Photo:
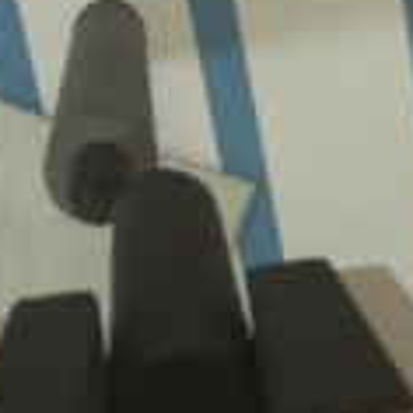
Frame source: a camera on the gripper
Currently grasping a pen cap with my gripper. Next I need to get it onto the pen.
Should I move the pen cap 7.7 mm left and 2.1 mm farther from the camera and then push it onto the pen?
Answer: Yes. It's already straight, so go ahead.
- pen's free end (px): (99, 210)
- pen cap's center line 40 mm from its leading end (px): (183, 374)
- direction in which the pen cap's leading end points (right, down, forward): [-0.04, -0.27, 0.96]
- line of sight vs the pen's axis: 18°
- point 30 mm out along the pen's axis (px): (93, 304)
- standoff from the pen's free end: 10.8 mm
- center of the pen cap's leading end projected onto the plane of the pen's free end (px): (163, 191)
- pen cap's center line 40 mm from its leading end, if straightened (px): (183, 374)
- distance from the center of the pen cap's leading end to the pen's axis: 8.0 mm
